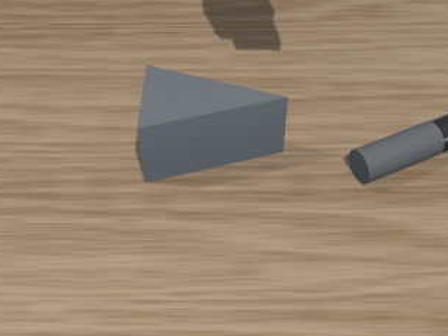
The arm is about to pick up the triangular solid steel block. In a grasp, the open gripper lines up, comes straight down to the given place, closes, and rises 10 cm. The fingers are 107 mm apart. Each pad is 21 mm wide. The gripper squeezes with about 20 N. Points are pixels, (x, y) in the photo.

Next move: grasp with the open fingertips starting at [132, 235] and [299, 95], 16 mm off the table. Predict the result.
It's held firmly, and lifts cleanly.
